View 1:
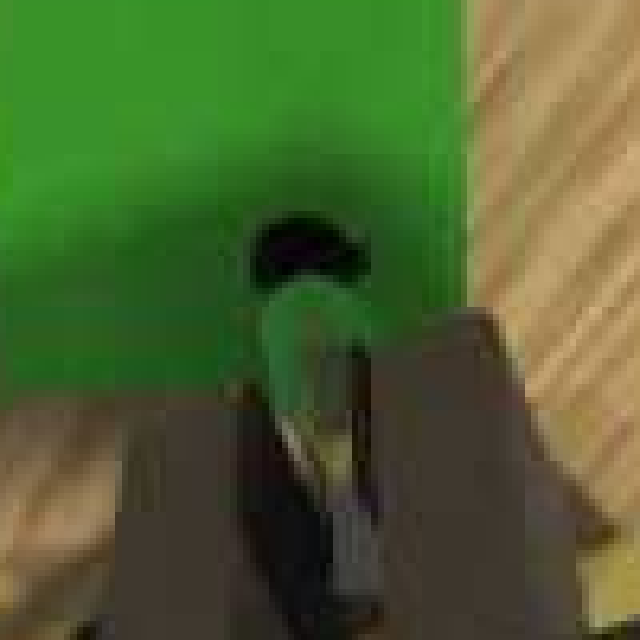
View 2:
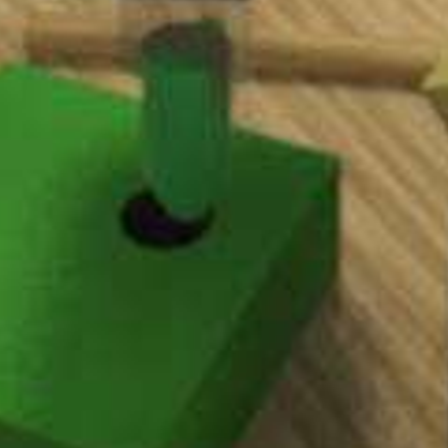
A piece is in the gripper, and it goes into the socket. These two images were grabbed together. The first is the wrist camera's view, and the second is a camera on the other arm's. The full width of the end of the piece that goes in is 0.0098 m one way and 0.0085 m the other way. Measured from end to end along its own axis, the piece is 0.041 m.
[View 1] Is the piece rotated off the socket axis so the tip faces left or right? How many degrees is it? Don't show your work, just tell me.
Left, 6°
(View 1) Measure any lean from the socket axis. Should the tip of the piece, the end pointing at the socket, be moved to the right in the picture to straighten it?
Yes
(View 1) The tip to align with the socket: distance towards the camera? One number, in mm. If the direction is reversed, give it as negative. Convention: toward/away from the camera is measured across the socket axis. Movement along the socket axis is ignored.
2.5
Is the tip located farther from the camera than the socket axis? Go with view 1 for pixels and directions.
Yes
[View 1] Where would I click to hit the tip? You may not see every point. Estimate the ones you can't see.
[303, 298]
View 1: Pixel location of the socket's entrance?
[301, 262]
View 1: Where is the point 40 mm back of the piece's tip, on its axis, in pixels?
[360, 526]
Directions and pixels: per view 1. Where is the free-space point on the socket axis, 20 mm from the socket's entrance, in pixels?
[301, 363]
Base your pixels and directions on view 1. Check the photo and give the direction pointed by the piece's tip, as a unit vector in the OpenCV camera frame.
[-0.11, -0.51, 0.86]
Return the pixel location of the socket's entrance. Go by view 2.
[166, 216]
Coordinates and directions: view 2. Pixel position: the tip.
[188, 207]
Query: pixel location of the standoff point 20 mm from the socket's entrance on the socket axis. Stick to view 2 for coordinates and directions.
[151, 57]
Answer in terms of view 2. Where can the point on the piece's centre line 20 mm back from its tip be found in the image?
[186, 32]
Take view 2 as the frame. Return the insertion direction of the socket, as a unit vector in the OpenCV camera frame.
[0.02, 0.73, 0.68]
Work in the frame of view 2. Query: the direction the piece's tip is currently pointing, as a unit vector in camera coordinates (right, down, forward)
[-0.02, 0.80, 0.61]
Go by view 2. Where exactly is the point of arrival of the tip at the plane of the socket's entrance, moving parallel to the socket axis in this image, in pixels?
[190, 223]
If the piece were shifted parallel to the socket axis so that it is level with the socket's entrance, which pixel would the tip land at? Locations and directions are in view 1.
[303, 288]
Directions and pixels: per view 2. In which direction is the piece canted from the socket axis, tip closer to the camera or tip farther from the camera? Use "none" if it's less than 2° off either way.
Closer
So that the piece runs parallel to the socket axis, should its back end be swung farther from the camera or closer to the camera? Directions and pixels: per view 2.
Closer
